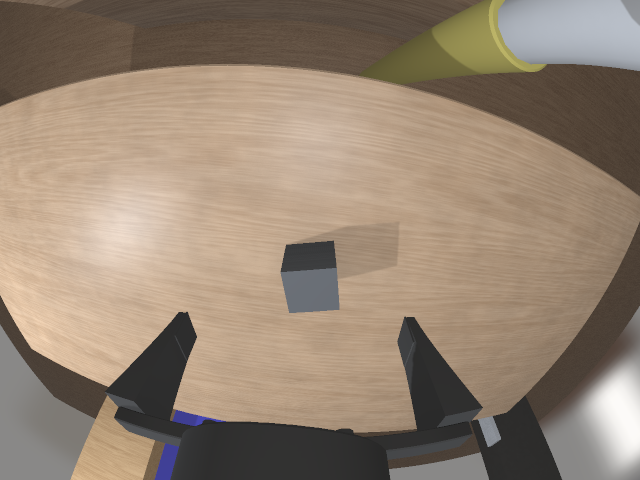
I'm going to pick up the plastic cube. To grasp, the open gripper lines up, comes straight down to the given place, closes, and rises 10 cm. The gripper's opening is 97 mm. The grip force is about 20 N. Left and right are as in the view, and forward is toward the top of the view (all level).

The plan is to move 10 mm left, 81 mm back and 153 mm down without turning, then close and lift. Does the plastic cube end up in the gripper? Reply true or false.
true

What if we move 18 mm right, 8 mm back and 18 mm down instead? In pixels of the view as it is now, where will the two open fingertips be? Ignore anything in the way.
(239, 312) and (422, 312)

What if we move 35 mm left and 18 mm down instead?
(150, 296) and (323, 306)
